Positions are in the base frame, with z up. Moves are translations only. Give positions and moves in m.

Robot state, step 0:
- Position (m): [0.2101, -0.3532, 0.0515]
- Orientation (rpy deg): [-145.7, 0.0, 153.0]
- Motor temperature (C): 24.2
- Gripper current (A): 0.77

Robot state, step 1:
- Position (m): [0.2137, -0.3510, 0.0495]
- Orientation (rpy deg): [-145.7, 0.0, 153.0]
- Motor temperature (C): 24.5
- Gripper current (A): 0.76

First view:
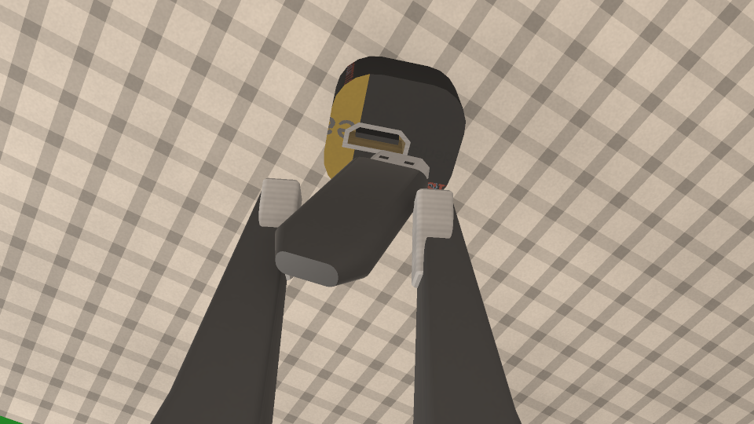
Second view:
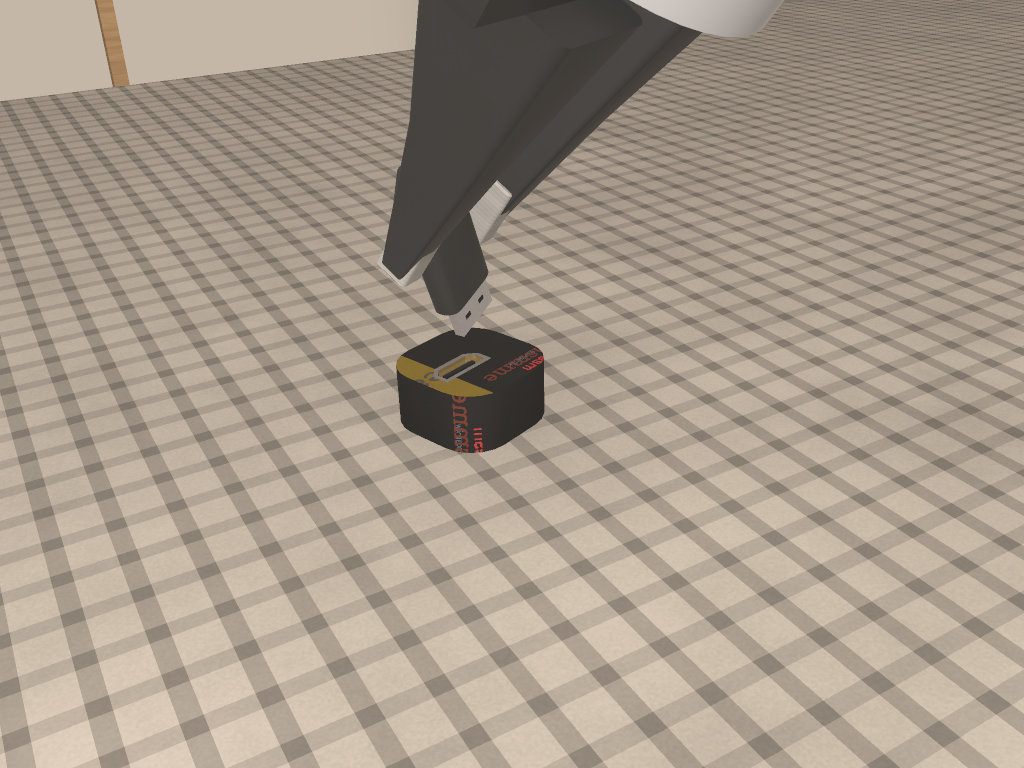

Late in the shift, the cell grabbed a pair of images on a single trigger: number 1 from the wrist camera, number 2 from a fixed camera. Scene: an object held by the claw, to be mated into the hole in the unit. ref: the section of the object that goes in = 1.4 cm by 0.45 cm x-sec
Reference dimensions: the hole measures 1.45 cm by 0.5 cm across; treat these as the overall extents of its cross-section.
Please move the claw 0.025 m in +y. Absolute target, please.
[0.2137, -0.3260, 0.0495]
